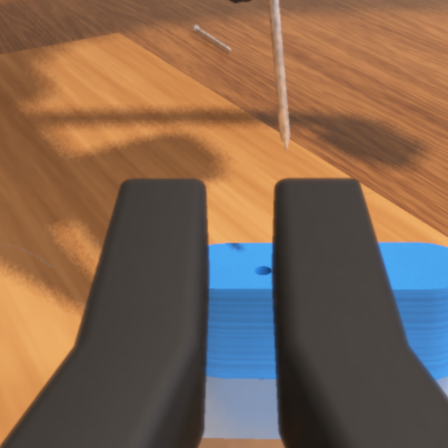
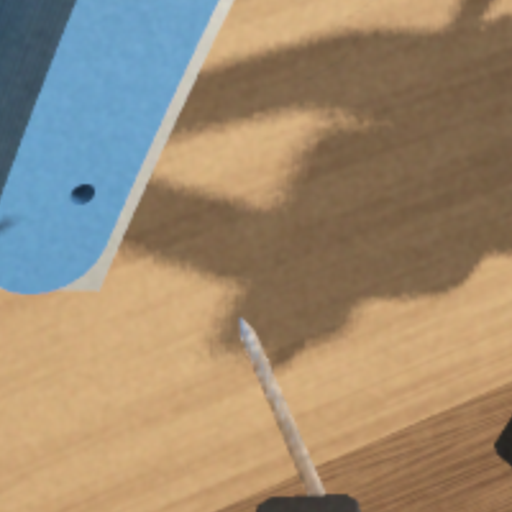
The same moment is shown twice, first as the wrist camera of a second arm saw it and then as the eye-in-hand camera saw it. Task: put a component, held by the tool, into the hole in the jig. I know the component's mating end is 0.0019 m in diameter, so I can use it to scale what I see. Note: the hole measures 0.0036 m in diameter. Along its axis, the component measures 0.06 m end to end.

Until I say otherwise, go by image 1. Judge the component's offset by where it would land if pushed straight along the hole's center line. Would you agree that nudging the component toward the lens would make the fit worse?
Yes

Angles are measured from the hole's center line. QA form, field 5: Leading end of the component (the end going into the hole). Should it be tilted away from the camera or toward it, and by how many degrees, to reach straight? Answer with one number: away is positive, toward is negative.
5.5°

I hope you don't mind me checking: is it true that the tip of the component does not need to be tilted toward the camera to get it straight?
Yes

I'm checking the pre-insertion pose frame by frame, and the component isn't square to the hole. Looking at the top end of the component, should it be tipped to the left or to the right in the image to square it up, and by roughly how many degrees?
To the right, about 3.5°

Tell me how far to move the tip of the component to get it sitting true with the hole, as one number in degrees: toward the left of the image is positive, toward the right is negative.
3.5°

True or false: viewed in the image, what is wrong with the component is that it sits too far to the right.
True

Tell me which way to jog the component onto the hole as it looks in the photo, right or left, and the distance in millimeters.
Left, 5 millimeters

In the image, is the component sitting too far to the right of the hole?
Yes
